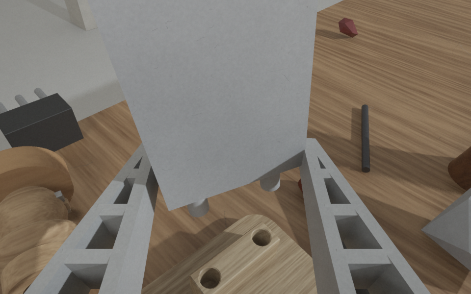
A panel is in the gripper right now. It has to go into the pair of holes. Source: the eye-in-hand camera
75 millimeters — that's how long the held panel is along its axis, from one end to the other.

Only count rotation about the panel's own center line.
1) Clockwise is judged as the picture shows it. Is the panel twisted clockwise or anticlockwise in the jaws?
anticlockwise

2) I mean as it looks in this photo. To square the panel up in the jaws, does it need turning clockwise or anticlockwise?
clockwise

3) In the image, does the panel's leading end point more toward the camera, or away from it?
away
